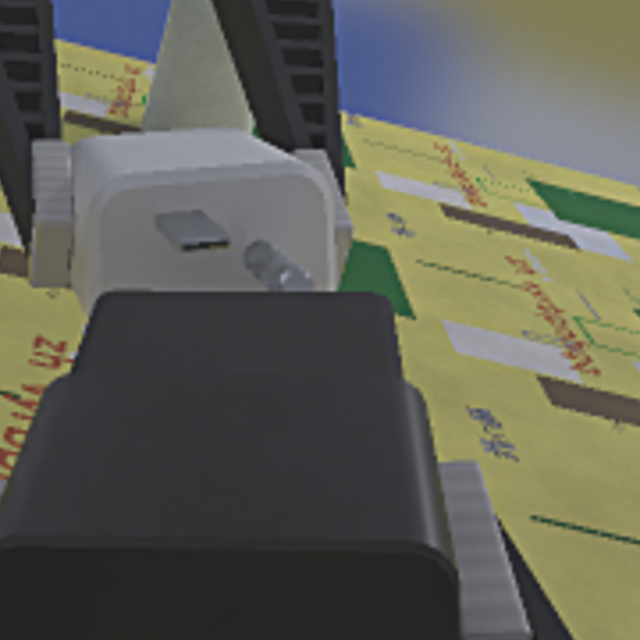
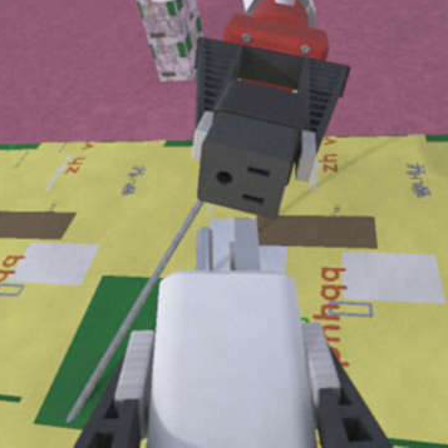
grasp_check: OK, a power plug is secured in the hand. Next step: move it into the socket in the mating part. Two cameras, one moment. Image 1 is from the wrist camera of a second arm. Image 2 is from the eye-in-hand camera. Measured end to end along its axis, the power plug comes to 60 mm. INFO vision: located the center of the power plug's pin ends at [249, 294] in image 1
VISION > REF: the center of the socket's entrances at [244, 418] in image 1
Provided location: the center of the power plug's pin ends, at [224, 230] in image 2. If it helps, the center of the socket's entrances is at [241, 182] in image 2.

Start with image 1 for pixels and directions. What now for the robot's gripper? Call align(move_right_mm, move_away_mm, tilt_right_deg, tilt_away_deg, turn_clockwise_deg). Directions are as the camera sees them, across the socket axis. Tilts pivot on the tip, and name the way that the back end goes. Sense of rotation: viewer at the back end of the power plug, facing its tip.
align(0.7, 2.1, 16, -12, -1)
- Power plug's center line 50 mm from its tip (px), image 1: [172, 215]
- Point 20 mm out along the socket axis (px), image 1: [252, 328]
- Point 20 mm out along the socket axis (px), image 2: [226, 224]
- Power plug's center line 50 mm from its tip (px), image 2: [229, 433]
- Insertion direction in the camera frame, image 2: [0.21, -0.56, 0.80]
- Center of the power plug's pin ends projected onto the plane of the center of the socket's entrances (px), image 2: [243, 177]
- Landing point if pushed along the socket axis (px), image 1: [239, 398]
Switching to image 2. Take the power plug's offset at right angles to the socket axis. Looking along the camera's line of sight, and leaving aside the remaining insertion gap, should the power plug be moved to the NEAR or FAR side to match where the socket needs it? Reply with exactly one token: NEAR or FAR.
FAR
